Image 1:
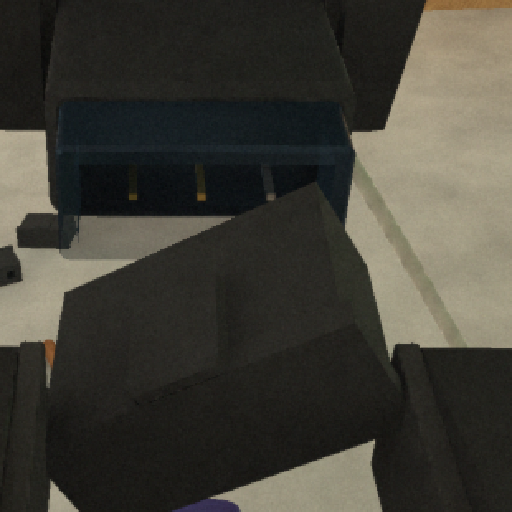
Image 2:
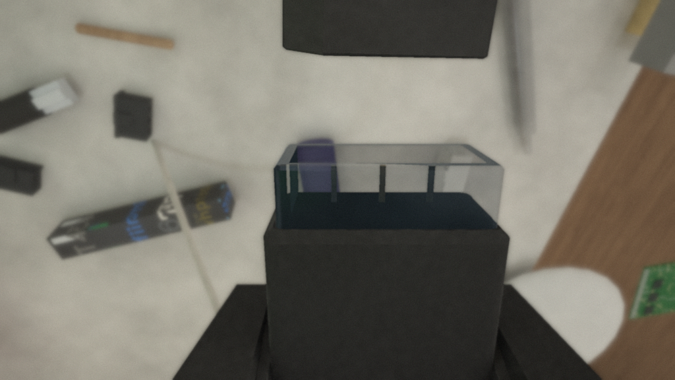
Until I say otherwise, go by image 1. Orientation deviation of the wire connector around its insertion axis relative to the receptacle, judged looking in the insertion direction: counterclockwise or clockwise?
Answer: counterclockwise

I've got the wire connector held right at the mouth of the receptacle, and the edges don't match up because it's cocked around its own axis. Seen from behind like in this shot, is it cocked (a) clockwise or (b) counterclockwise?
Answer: b

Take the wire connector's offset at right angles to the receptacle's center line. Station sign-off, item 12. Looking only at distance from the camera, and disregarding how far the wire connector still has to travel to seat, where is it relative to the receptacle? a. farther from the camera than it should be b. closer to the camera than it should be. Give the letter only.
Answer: b

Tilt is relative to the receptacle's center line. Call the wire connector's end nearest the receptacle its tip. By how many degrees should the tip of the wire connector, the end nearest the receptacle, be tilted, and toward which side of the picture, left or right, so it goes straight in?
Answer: 3° to the left

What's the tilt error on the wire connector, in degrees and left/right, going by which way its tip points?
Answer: 3° right

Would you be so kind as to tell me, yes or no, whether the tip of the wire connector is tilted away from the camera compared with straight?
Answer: Yes

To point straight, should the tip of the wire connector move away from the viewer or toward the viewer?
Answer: toward
